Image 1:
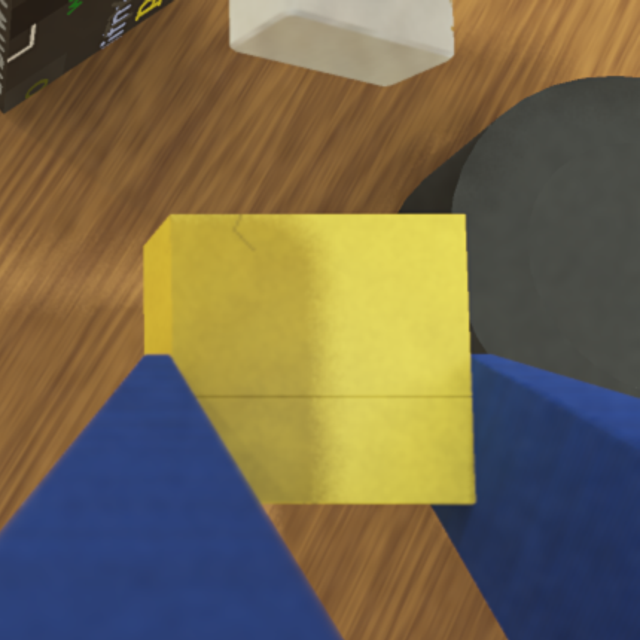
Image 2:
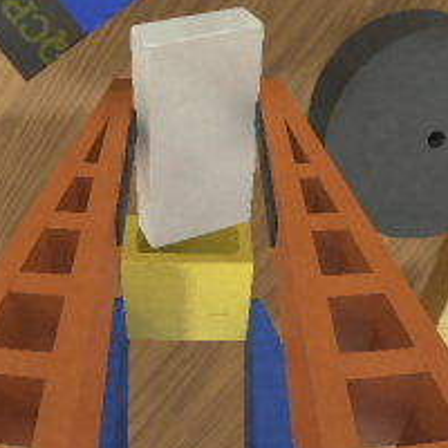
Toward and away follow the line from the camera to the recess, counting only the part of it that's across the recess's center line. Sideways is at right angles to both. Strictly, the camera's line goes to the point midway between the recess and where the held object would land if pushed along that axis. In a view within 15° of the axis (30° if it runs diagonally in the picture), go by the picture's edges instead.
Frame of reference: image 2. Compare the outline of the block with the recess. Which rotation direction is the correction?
Clockwise
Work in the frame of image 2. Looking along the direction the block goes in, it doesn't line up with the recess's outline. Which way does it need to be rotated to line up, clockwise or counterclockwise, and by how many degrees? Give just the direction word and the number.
clockwise 25
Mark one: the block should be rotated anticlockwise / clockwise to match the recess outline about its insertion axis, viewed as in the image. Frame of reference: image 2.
clockwise
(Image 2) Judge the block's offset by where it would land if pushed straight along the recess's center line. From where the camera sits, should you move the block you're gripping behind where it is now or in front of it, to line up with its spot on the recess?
Behind
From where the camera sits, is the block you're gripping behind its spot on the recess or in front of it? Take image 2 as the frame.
In front
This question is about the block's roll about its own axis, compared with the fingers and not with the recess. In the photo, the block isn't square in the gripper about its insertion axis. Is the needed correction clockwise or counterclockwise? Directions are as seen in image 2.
Clockwise
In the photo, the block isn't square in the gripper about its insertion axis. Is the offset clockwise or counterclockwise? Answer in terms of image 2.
Counterclockwise
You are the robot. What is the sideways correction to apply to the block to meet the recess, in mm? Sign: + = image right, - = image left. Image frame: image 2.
-1 mm
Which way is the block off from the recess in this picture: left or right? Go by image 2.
right
